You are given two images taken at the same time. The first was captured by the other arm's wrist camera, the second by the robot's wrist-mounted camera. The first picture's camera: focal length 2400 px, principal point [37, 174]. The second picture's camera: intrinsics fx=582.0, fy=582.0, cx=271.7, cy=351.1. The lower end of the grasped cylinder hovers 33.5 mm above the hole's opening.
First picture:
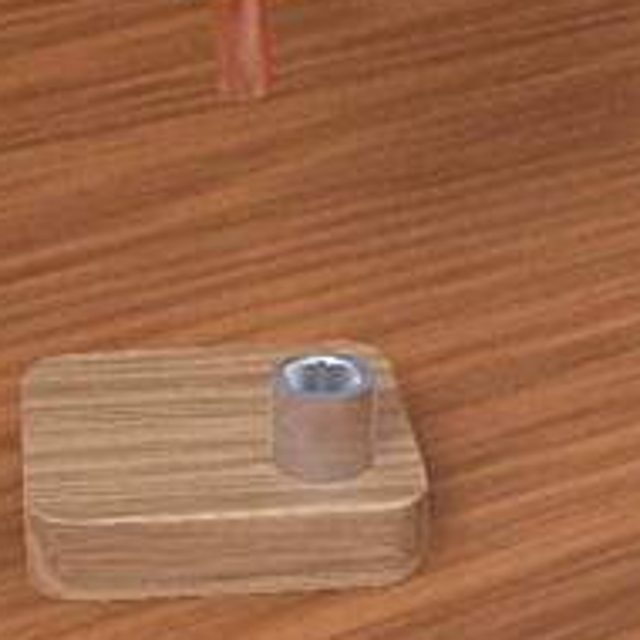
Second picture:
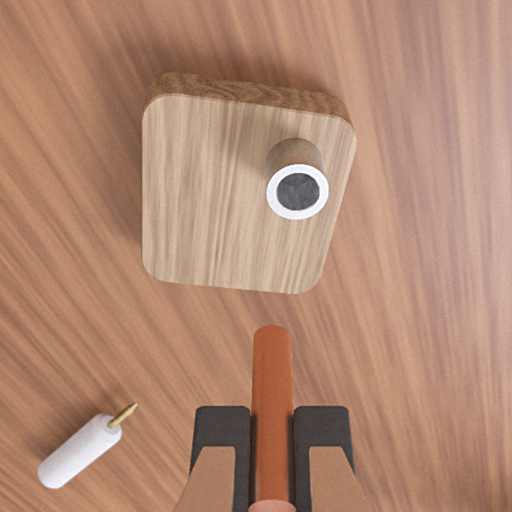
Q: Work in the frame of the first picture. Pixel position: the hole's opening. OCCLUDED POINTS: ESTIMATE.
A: [321, 375]
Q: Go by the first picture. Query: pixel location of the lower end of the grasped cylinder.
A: [246, 92]
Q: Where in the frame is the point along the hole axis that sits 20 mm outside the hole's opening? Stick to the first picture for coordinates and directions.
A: [320, 216]
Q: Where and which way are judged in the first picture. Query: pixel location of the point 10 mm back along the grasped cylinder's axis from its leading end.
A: [239, 7]
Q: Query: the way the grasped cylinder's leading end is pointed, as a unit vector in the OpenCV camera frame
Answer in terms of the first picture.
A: [0.10, 0.94, 0.34]
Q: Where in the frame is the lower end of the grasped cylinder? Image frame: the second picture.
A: [272, 337]
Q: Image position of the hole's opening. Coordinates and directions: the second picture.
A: [297, 193]
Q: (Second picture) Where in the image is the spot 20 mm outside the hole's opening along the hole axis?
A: [305, 254]
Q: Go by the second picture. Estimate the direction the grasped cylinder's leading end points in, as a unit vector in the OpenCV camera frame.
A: [0.00, -0.76, 0.65]
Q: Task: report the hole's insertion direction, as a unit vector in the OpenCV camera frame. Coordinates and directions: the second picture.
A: [-0.04, -0.72, 0.69]
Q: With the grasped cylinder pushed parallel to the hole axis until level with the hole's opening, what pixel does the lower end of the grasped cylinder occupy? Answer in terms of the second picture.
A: [265, 222]
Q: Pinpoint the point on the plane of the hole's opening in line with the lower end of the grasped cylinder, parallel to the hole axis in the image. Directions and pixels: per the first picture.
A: [251, 358]
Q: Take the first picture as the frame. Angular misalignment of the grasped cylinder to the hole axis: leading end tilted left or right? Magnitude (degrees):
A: 3° right
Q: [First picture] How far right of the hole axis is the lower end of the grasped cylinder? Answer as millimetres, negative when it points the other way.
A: -8.2
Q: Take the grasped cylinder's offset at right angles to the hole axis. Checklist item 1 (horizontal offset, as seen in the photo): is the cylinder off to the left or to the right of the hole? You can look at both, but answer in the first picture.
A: Left
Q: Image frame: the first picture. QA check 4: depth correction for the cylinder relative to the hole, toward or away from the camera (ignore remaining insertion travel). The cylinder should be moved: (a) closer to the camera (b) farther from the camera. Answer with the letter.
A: a
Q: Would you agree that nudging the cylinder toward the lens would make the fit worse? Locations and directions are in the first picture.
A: No
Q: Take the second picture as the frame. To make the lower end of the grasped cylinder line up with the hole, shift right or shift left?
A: Right
